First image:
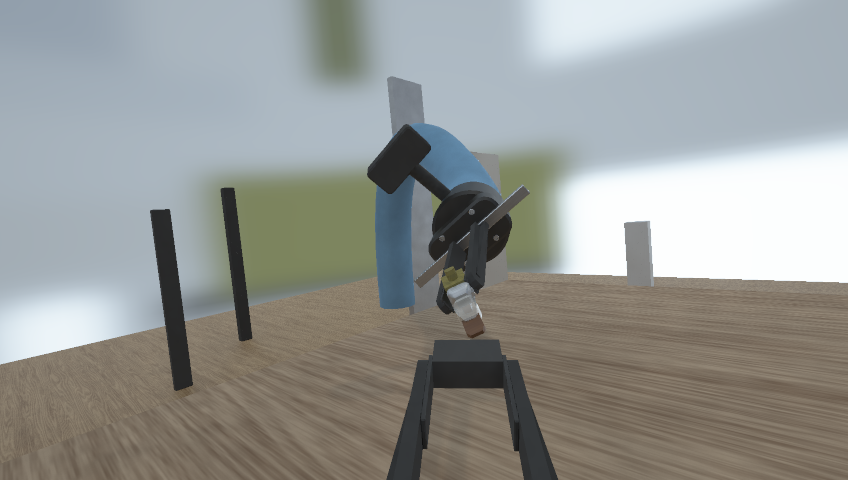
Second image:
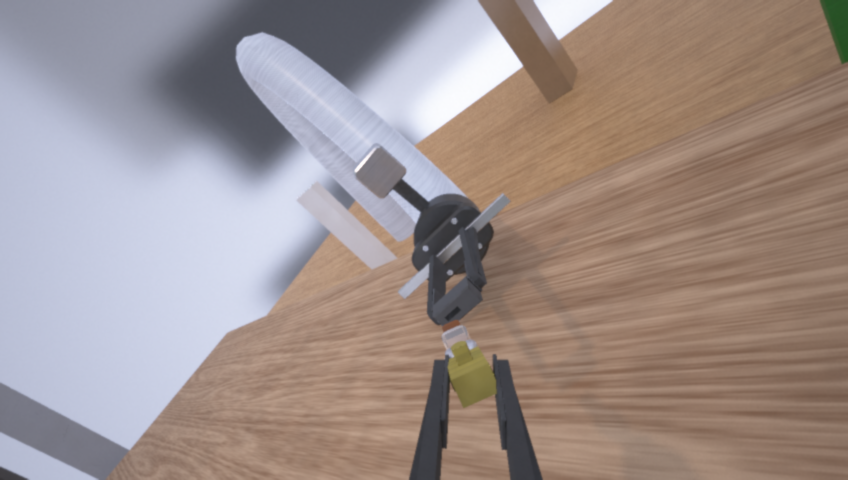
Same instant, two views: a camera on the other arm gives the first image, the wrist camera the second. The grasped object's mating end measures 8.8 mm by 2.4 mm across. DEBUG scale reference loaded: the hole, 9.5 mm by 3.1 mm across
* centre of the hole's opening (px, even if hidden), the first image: [475, 351]
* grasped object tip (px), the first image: [477, 334]
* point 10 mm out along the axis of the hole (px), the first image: [474, 338]
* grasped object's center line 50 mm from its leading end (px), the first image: [458, 289]
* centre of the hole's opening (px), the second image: [452, 313]
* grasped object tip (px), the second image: [450, 323]
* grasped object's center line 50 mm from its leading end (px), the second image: [468, 368]
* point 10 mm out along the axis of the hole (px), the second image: [453, 322]
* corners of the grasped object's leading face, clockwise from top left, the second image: [444, 324], [454, 320], [456, 322], [445, 327]
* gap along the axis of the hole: 11.7 mm
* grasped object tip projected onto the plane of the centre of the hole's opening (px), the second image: [449, 314]
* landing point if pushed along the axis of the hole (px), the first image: [478, 349]
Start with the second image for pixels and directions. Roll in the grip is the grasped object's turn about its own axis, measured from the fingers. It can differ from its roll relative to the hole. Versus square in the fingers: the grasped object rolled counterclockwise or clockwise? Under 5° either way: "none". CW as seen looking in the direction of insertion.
counterclockwise
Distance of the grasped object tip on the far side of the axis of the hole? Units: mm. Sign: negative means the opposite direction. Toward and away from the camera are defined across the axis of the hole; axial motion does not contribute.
0.0
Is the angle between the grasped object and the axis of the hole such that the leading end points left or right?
left
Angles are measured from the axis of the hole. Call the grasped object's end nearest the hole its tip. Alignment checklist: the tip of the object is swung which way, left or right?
left
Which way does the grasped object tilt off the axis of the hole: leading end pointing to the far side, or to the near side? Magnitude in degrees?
far side, 6.6°
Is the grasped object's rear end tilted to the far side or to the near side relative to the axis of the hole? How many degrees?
near side, 6.6°
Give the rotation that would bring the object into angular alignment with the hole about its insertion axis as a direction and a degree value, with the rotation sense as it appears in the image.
anticlockwise 21.5 deg
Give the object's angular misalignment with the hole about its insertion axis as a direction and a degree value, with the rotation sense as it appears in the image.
clockwise 21.5 deg
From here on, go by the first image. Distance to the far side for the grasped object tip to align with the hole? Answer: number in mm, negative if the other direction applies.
+1.0
